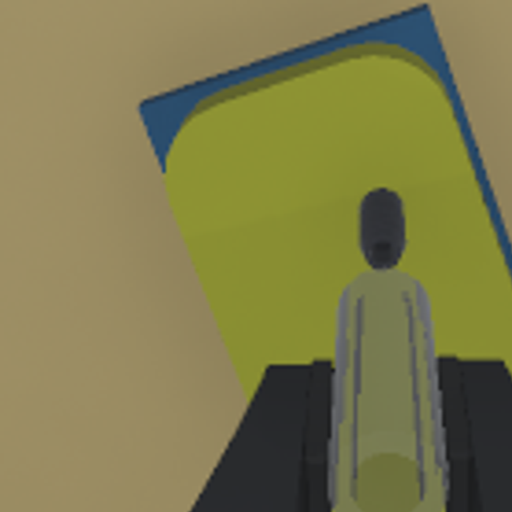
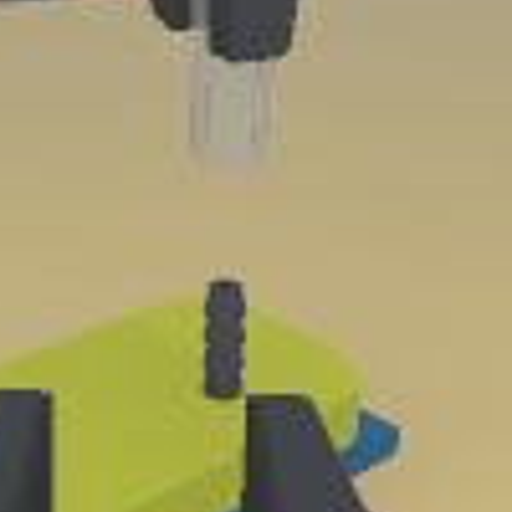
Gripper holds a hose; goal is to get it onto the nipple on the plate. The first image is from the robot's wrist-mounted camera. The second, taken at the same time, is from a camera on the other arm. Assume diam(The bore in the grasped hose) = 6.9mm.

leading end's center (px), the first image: [384, 310]
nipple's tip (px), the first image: [382, 252]
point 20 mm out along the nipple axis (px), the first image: [384, 311]
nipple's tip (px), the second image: [225, 286]
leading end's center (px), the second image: [229, 158]
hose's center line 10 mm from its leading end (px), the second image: [231, 88]
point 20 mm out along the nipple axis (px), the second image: [229, 156]
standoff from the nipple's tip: 19.7 mm
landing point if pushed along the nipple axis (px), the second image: [225, 286]
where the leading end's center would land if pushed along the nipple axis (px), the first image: [382, 252]
